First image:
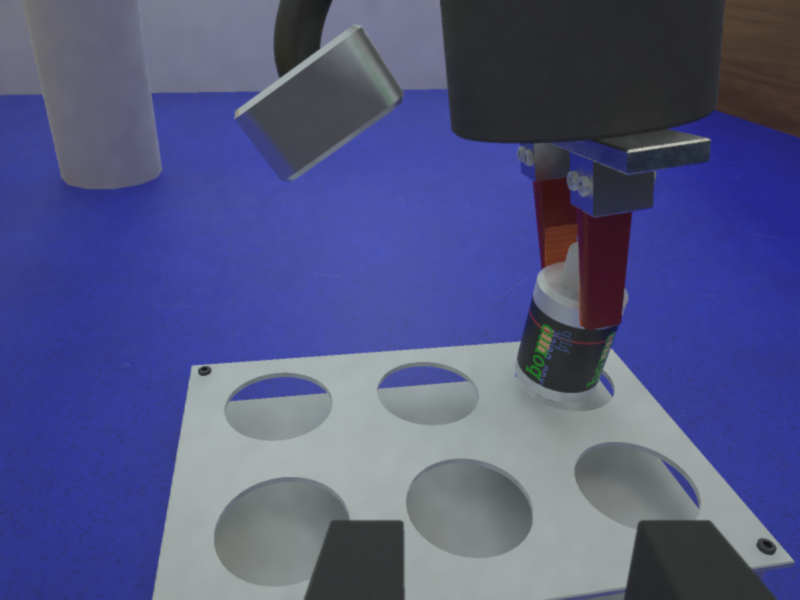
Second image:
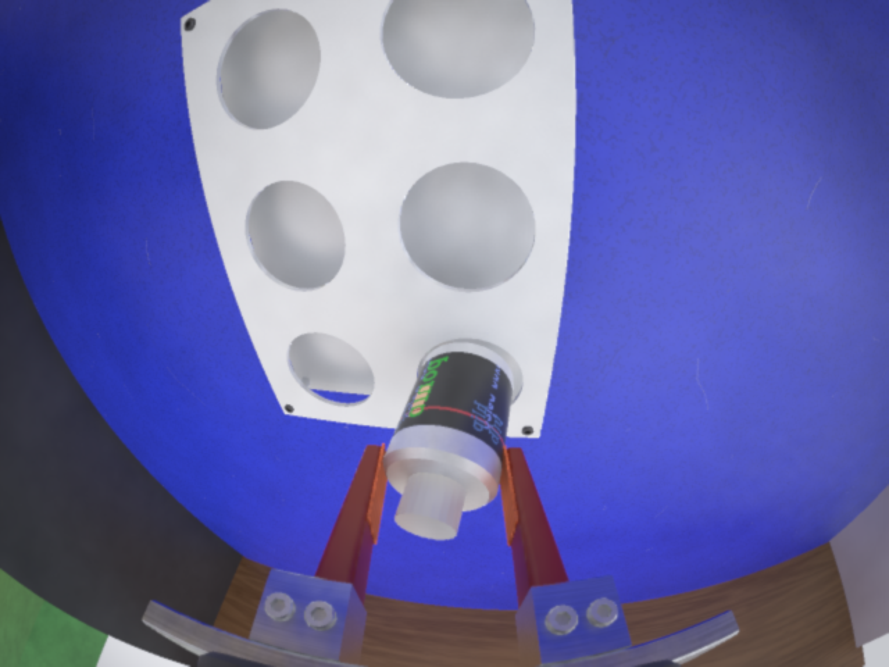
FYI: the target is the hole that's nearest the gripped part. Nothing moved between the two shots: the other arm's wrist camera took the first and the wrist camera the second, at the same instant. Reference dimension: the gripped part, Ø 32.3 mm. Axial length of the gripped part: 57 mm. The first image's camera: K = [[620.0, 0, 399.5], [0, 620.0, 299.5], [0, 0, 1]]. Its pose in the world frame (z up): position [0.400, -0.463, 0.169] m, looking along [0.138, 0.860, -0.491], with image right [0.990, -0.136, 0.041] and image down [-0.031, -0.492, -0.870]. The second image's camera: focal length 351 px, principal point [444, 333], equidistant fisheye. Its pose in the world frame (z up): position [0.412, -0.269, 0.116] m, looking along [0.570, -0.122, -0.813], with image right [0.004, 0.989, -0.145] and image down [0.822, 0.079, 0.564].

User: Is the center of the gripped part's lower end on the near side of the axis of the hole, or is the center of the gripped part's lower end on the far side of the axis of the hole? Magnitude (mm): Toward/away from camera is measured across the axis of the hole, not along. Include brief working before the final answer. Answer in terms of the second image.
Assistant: The second image: leading end at [468, 375], hole at [469, 382]
The first image: leading end at [554, 377], hole at [564, 379]
Let g be the gap along the axis, d the offset away from the second image's camera, and s the offset to the right in the second image
s ≈ -0.8 mm
In the second image it looks -2.4 mm out along the axis: 0.68 g + 0.74 d = -2.4
In the first image it looks -3.9 mm across the axis (right is positive): 0.91 d - 0.41 s = -3.9
Solving: g = 1.5 mm, d = -4.6 mm
Final answer: Near side, 4.6 mm
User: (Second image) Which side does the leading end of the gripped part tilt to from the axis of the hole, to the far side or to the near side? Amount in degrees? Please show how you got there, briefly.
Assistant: Leading end at [468, 375]
50 mm back along its center line: [432, 503]
If it were straight, that would be at [448, 502]
The difference has a component of 3.9 px to the far side
At about 1.72 px/mm, that's 3.9 / 1.72 = 2.3 mm
Its rear end leans asin(2.3 / 50) = 3° that way, so its leading end points to the near side
Final answer: Near side, 3 degrees
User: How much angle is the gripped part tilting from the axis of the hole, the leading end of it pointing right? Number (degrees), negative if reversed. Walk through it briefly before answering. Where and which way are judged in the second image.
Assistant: Leading end at [468, 375]
50 mm back along its center line: [432, 503]
If it were straight, that would be at [448, 502]
The difference has a component of 16.5 px left
At about 3.89 px/mm, that's 16.5 / 3.89 = 4.2 mm
Its rear end leans asin(4.2 / 50) = 5° that way, so its leading end points right
Final answer: 5
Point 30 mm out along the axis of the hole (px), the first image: [578, 315]
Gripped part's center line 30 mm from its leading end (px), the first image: [573, 316]
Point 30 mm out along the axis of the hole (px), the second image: [460, 448]
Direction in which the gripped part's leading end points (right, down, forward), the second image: [0.23, -0.59, 0.78]
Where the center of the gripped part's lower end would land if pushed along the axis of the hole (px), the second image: [468, 372]
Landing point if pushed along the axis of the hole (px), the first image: [553, 380]
